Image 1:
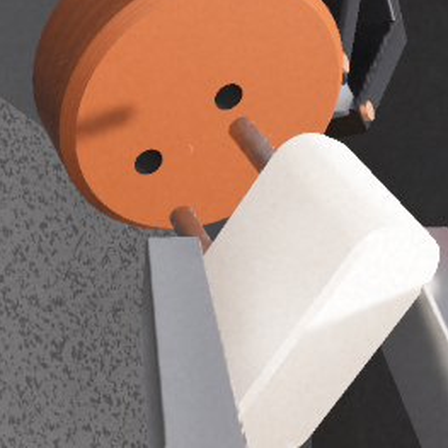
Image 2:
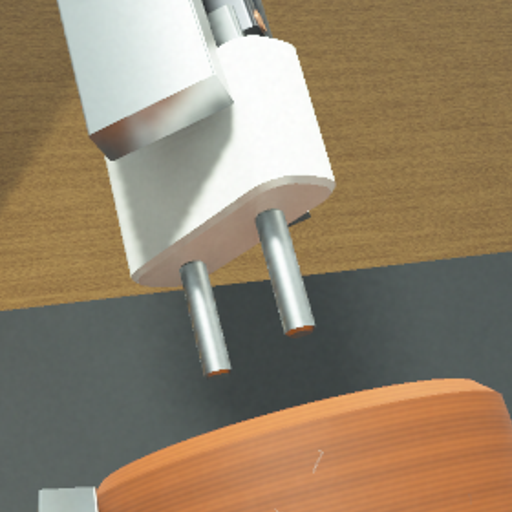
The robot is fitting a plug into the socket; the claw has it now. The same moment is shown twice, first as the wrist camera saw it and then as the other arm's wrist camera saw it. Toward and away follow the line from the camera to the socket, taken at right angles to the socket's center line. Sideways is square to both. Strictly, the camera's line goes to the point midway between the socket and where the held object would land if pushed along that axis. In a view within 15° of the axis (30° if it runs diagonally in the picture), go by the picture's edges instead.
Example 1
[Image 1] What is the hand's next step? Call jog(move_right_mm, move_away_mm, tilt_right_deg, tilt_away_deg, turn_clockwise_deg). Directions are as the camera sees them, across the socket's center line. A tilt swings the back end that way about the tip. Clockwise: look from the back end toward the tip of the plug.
jog(1.4, 2.0, 1, 3, 22)
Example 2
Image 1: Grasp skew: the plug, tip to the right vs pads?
no
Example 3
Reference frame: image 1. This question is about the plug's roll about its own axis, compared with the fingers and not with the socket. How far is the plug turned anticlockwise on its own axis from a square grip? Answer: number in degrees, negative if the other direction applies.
-31
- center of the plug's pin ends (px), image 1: [209, 171]
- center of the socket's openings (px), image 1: [188, 129]
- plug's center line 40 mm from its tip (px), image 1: [321, 333]
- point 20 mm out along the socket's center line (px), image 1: [236, 194]
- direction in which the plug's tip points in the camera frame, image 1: [-0.27, -0.43, 0.86]
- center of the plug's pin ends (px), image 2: [258, 356]
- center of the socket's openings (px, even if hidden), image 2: [275, 449]
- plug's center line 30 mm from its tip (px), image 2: [212, 176]
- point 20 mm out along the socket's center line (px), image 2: [235, 318]
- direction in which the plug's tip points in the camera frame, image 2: [0.18, 0.92, -0.35]
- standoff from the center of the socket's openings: 14 mm
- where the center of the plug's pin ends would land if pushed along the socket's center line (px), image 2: [285, 448]
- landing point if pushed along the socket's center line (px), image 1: [177, 127]
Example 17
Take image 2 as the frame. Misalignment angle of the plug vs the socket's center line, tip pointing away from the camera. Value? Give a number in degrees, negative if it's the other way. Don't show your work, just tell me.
-2
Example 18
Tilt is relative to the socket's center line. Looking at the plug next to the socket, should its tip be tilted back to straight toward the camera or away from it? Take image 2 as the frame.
Its tip should be tilted back away from the camera.
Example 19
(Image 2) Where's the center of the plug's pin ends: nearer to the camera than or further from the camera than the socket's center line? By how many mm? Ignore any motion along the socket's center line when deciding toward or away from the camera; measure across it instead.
further, 2 mm
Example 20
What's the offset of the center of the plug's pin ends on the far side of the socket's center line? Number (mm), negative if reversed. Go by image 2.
+2
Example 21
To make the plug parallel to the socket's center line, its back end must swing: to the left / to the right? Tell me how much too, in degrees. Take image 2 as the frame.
left, 2 degrees
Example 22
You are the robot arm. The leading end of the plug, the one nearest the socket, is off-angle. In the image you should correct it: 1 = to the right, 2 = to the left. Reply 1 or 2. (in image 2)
1
